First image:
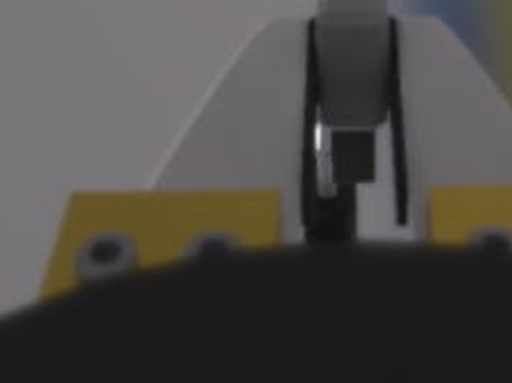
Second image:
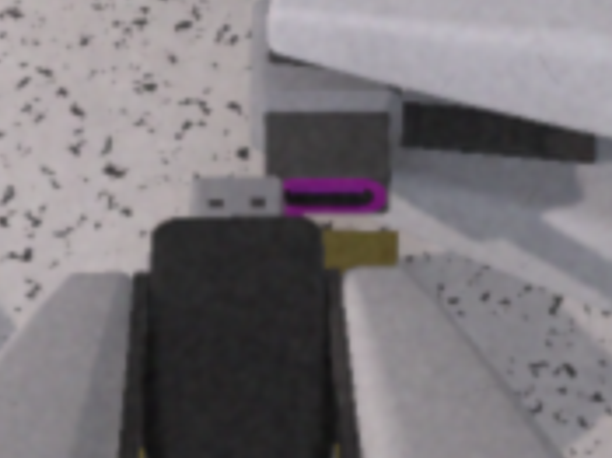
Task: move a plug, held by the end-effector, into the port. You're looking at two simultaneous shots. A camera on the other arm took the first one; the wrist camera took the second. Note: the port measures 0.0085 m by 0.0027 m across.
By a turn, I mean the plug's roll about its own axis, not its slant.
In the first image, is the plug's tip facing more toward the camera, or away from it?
Toward
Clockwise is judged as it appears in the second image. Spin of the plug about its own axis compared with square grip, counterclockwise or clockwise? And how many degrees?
1° counterclockwise
